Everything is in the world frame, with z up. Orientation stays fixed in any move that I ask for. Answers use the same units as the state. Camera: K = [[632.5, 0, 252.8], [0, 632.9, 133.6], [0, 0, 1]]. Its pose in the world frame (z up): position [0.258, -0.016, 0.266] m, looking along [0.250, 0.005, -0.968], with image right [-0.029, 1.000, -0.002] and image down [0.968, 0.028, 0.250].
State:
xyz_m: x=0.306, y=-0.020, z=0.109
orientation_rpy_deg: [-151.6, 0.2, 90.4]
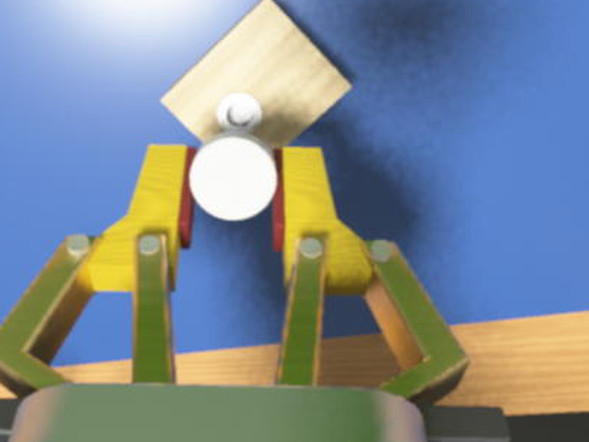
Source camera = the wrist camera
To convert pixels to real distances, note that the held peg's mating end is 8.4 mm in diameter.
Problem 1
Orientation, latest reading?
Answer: [-151.6, 0.2, 90.4]
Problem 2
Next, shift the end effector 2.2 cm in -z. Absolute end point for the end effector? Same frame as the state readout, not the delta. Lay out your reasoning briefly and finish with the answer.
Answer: Now at x=0.306, y=-0.020, z=0.109
Move by x=0.000, y=0.000, z=-0.022
x: 0.306 + 0.000 = 0.306
y: -0.020 + 0.000 = -0.020
z: 0.109 - 0.022 = 0.087
=> x=0.306, y=-0.020, z=0.087
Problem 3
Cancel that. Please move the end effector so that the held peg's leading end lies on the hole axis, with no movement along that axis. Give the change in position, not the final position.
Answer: x=0.000, y=0.000, z=0.000
